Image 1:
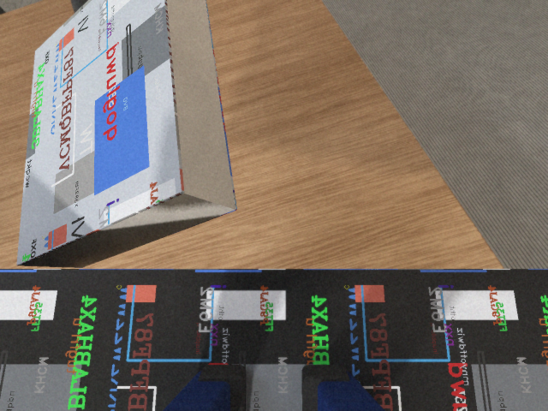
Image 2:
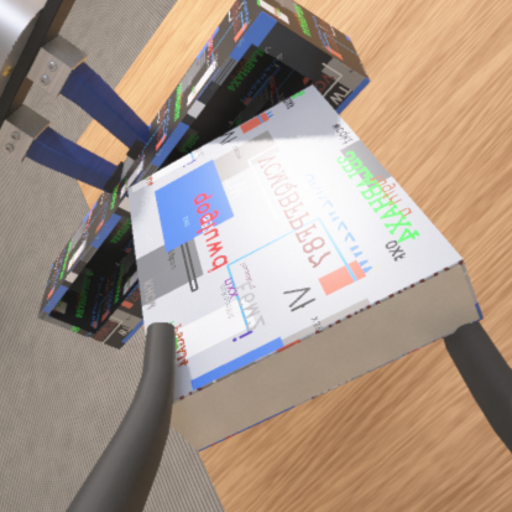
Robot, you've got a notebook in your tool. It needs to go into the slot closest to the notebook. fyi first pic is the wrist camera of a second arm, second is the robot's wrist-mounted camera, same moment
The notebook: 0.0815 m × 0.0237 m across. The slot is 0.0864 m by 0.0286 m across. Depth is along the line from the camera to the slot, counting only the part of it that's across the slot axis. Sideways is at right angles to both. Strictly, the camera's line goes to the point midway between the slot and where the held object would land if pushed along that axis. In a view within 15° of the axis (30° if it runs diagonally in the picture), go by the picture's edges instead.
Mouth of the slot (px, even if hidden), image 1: [116, 270]
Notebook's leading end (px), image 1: [119, 239]
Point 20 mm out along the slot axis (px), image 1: [122, 209]
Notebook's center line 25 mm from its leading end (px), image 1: [118, 173]
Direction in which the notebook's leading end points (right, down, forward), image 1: [0.17, 0.93, -0.32]
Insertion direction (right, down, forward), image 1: [0.00, 0.97, -0.22]
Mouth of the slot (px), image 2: [218, 143]
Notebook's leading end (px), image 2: [230, 159]
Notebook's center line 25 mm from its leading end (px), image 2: [246, 195]
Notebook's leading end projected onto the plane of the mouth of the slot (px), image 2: [229, 145]
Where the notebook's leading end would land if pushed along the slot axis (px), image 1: [116, 271]

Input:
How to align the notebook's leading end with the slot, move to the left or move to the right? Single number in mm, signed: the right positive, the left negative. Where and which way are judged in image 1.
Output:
0

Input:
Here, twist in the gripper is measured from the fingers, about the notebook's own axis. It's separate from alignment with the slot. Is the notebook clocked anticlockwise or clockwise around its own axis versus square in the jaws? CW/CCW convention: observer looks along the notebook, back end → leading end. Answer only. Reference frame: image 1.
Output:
Anticlockwise

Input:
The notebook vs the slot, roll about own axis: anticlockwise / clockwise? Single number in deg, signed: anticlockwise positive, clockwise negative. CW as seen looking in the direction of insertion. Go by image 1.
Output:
-30

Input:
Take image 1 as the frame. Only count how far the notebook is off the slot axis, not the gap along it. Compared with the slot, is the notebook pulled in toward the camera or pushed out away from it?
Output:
Pushed out

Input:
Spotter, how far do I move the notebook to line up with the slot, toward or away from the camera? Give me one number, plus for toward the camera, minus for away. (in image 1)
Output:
+5 mm

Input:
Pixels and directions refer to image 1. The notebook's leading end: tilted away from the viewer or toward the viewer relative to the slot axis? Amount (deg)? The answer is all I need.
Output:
10° toward

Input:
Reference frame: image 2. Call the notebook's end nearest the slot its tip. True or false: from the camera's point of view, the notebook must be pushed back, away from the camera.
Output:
False

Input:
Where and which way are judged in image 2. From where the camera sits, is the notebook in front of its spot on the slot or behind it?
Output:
behind
